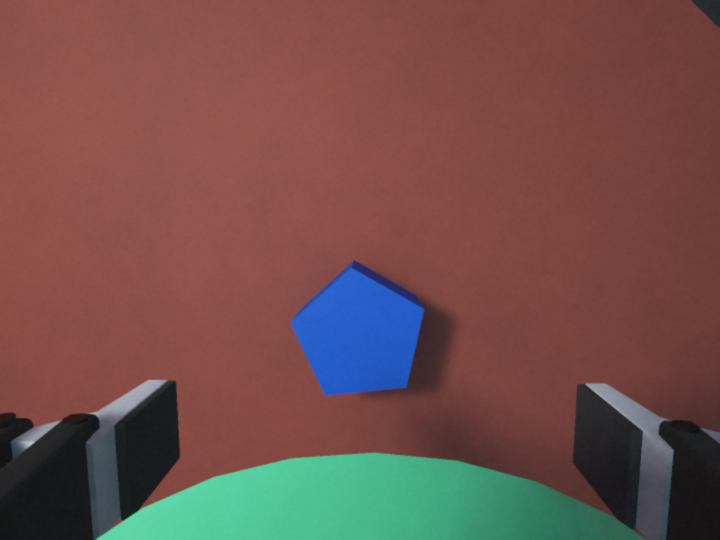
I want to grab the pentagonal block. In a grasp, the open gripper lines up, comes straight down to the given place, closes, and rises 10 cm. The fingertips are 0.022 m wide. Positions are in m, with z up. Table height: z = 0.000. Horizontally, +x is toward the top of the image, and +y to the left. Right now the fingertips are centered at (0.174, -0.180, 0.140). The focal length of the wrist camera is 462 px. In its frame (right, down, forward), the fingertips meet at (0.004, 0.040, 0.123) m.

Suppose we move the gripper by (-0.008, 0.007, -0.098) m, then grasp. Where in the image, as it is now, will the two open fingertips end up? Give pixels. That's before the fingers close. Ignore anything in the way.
(250, 344) and (469, 346)

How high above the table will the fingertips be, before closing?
0.042 m

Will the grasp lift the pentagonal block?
No
